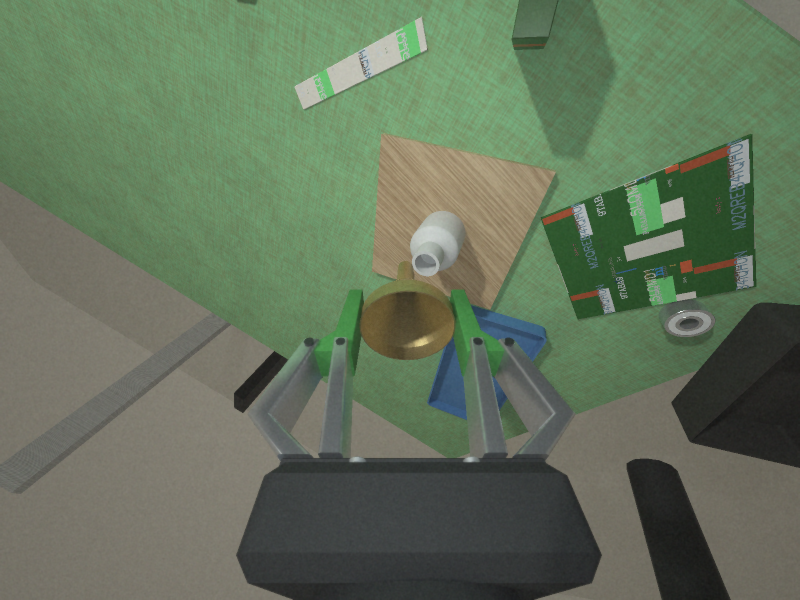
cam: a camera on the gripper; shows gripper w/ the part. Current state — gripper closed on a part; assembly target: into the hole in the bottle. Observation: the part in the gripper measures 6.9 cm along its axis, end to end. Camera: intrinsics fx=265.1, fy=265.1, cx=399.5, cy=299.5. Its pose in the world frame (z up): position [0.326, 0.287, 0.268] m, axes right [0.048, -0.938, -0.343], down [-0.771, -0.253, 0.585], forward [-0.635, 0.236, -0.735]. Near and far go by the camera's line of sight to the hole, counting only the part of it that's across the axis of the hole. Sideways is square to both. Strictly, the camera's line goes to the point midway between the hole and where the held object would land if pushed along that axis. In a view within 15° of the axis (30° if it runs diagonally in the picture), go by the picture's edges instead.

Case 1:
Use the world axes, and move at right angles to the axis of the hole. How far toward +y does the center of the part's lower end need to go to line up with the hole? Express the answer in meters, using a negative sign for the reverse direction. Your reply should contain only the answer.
-0.010

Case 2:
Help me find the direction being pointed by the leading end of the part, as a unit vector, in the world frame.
[-0.03, 0.34, -0.94]

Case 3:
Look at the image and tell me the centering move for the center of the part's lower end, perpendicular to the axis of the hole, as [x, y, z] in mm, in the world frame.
[-8.6, -10.0, 0.0]

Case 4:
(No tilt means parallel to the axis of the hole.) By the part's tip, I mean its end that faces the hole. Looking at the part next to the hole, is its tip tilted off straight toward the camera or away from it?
Its tip is tilted off away from the camera.

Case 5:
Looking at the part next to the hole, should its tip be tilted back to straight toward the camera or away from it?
Its tip should be tilted back toward the camera.

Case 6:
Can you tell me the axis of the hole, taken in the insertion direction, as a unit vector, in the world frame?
[0.00, 0.00, -1.00]

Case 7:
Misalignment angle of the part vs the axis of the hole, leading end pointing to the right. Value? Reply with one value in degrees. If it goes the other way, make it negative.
-18.0

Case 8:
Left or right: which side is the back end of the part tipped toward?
Right

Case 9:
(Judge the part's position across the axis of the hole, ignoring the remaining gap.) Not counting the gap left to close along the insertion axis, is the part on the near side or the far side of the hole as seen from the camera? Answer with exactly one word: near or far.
near

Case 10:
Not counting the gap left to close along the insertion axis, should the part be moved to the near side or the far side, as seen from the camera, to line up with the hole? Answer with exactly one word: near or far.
far
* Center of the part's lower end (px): [405, 267]
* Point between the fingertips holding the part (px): [406, 302]
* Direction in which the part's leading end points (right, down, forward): [0.00, -0.62, 0.79]
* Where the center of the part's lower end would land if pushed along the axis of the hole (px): [415, 252]
